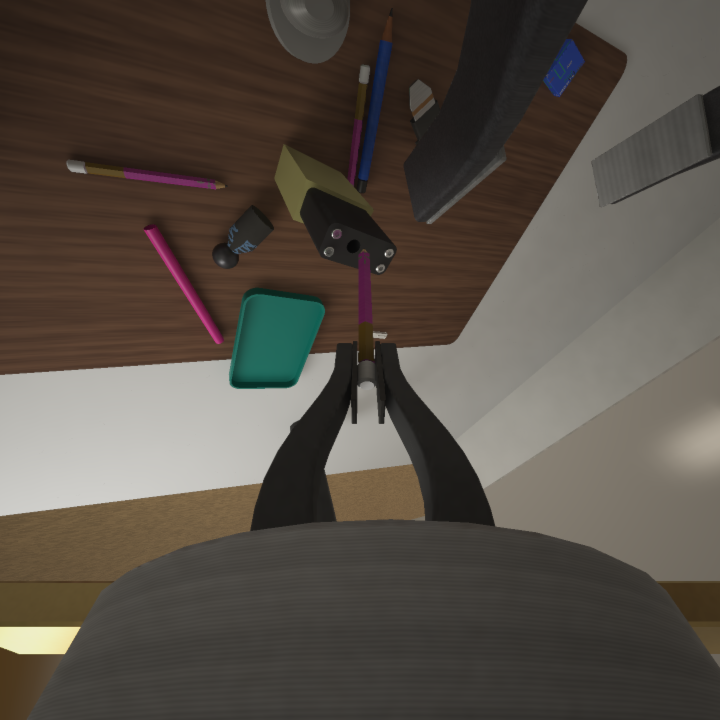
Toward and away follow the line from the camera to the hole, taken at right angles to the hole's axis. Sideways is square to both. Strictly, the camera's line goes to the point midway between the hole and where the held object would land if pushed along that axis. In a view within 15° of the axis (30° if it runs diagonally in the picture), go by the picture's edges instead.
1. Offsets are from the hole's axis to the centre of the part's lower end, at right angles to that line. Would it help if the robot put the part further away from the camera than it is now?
No
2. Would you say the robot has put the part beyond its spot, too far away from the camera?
Yes
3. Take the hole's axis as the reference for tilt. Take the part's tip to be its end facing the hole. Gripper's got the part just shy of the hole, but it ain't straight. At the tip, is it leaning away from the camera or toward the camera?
Away
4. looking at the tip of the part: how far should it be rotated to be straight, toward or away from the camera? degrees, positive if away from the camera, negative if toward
-11°
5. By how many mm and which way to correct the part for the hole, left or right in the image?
4.3 mm left
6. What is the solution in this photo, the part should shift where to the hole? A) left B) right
A
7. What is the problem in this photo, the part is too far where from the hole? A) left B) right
B
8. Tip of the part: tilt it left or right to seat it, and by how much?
Left by 16°
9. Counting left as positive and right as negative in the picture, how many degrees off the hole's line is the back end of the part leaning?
16°
